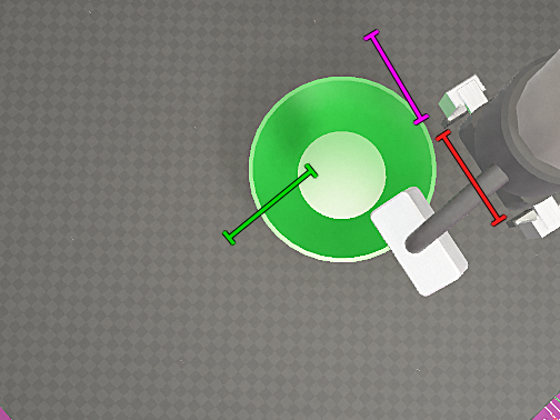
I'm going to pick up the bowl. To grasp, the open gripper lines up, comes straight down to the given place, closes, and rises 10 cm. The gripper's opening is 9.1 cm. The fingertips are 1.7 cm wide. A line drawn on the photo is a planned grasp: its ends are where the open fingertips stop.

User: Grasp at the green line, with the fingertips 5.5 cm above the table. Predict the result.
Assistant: The fingers miss it, and close on air.
